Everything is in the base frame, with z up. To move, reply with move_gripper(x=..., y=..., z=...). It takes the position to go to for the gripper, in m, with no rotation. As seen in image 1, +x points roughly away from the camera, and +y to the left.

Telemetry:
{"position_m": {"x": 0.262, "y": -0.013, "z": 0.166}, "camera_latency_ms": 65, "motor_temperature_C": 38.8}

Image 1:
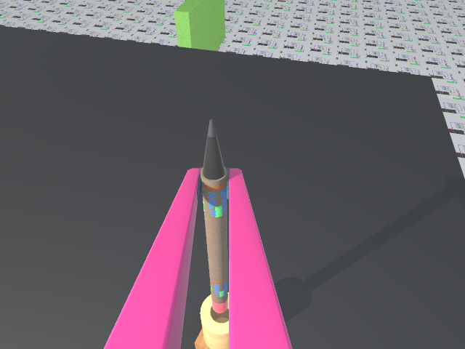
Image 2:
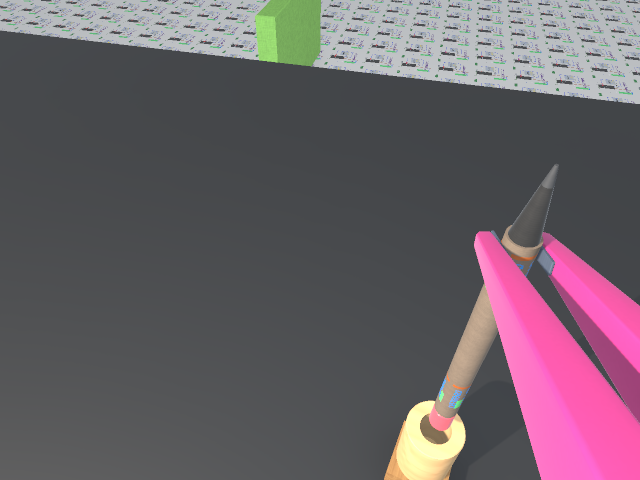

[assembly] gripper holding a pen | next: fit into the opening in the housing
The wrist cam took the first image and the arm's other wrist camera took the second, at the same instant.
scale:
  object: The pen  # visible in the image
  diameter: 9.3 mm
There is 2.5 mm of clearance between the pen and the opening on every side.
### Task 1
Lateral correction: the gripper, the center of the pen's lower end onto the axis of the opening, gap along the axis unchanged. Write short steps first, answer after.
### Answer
Now at {"x": 0.262, "y": -0.013, "z": 0.166}
Move by {"x": 0.001, "y": -0.001, "z": 0.000}
x: 0.262 + 0.001 = 0.263
y: -0.013 - 0.001 = -0.014
z: 0.166 + 0.000 = 0.166
Answer: move_gripper(x=0.263, y=-0.014, z=0.166)
